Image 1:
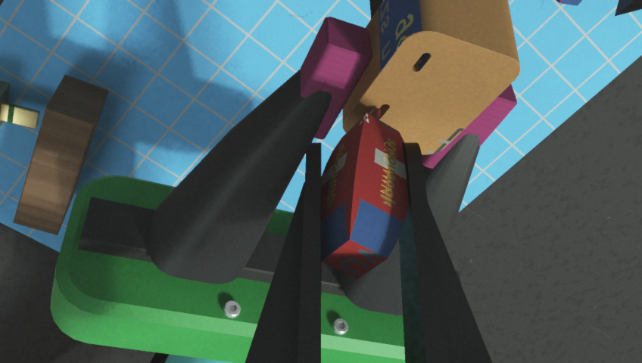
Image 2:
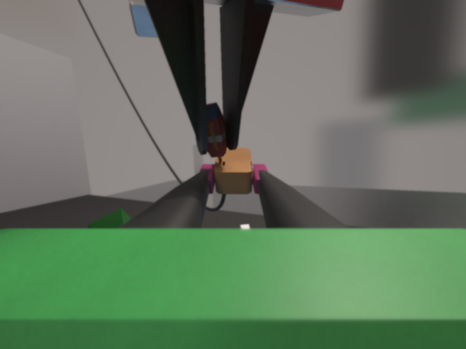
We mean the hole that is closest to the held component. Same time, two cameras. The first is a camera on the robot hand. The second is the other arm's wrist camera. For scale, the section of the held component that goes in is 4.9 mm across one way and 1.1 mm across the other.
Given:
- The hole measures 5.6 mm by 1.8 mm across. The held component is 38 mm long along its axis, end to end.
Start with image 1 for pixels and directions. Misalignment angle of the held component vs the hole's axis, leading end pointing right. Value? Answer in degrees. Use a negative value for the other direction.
5.7
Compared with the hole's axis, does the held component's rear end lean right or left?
Left
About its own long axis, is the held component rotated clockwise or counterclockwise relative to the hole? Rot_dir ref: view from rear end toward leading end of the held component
Clockwise
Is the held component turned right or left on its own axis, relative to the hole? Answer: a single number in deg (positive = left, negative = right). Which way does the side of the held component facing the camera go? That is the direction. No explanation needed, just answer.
-9.5
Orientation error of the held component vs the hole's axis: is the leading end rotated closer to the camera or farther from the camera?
Farther
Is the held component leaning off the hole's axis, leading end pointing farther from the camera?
Yes
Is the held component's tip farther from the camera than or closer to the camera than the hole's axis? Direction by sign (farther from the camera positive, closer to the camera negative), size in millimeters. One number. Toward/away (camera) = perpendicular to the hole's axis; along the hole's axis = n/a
-0.3
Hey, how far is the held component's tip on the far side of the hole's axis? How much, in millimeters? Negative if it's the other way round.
-0.3
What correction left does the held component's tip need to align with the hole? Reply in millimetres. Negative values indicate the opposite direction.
-1.9
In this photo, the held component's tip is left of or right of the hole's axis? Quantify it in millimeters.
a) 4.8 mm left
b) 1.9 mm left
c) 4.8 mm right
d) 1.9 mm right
b
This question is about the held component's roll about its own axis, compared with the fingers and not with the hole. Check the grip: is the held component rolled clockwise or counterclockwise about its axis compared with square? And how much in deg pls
Clockwise, 32.8 deg
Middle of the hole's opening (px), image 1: [381, 112]
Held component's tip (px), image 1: [372, 114]
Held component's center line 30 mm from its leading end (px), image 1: [358, 226]
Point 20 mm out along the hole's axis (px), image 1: [383, 192]
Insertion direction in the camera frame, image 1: [0.02, -0.85, 0.52]
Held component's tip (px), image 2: [220, 162]
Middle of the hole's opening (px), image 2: [223, 163]
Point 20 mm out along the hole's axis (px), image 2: [222, 135]
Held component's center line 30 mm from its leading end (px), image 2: [210, 117]
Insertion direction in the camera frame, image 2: [0.00, 0.84, 0.54]
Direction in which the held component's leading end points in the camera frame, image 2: [0.17, 0.88, 0.44]
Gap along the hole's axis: 0.9 mm
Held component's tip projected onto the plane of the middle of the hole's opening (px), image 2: [220, 163]
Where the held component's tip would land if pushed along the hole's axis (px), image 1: [372, 111]
